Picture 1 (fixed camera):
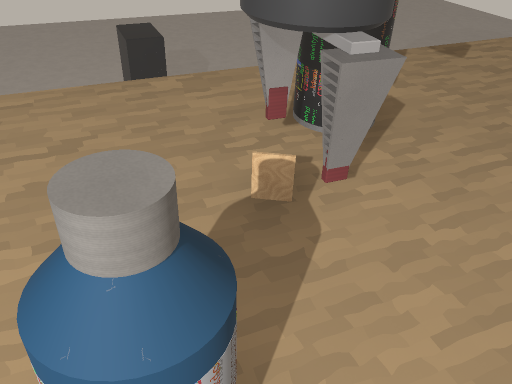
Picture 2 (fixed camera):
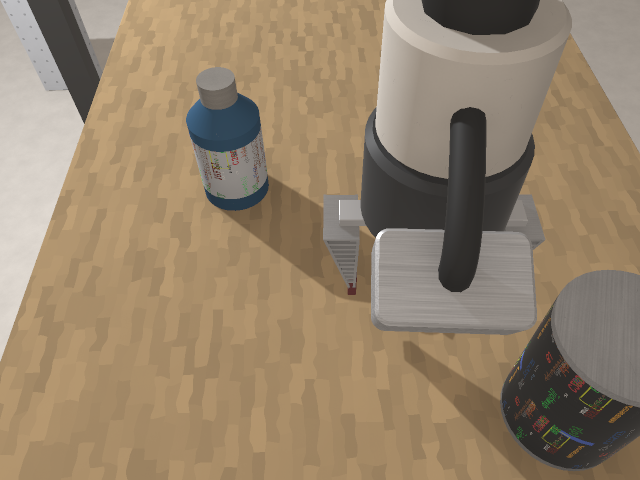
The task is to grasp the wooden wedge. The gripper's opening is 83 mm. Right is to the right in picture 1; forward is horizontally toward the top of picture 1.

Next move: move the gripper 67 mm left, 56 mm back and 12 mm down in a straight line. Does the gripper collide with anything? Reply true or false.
false
